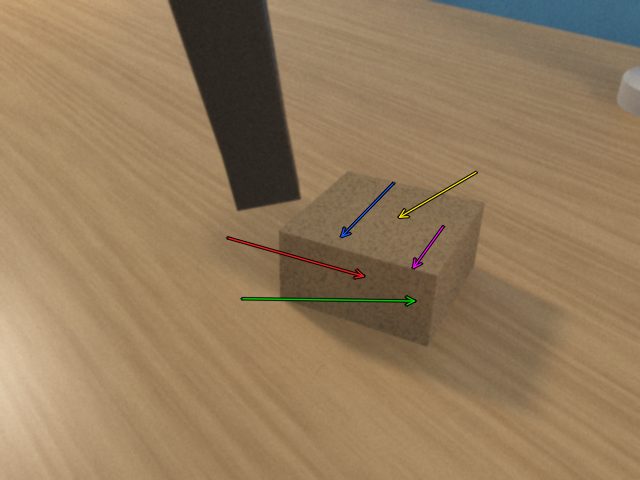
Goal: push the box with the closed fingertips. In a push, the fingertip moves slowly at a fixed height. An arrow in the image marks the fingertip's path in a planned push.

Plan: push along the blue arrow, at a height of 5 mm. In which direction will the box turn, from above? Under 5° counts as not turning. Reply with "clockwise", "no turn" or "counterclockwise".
counterclockwise
